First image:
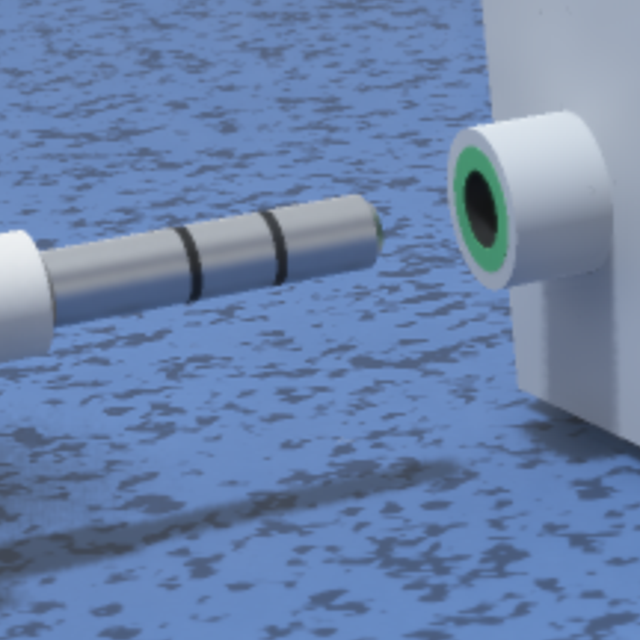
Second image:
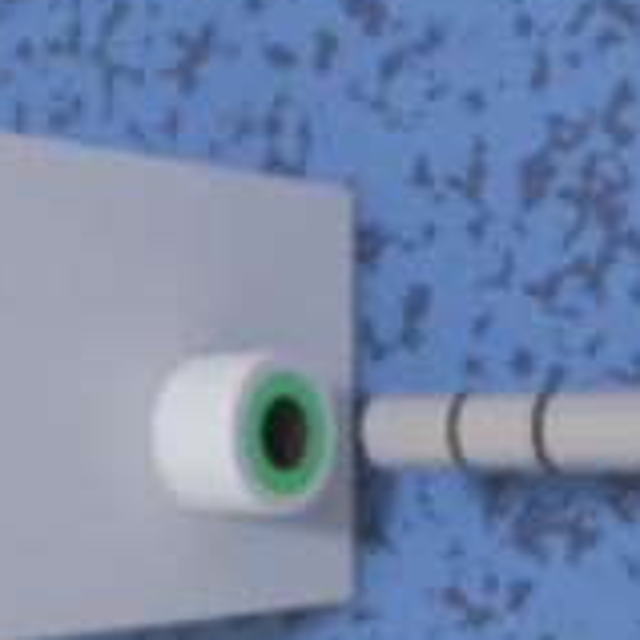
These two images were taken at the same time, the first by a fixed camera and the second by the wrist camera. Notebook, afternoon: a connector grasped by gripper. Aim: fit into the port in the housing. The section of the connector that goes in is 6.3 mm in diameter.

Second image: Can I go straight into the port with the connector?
Yes. It's lined up and straight, so guide it straight in.
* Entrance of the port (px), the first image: (481, 209)
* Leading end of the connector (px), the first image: (372, 229)
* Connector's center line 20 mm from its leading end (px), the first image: (148, 271)
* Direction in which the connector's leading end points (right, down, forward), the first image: [0.88, -0.19, 0.42]
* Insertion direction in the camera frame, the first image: [0.89, -0.19, 0.42]
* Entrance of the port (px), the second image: (285, 433)
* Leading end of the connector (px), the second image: (378, 430)
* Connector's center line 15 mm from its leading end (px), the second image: (536, 429)
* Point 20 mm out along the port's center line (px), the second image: (480, 432)
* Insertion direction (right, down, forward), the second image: [-0.72, -0.01, 0.69]
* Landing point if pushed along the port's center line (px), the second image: (284, 431)
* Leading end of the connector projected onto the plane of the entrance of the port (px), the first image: (482, 209)
